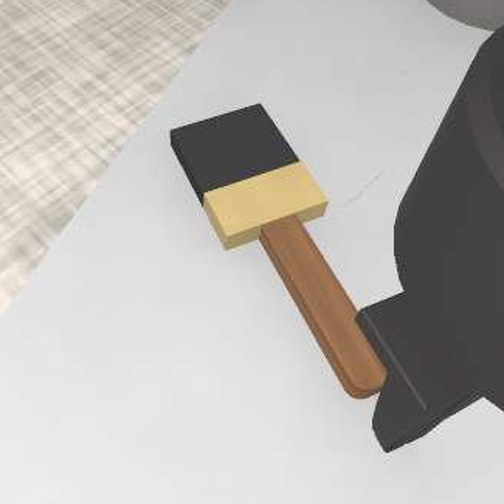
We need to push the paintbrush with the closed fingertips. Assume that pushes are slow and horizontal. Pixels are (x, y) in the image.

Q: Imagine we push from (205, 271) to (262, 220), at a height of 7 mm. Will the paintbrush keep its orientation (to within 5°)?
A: Yes.
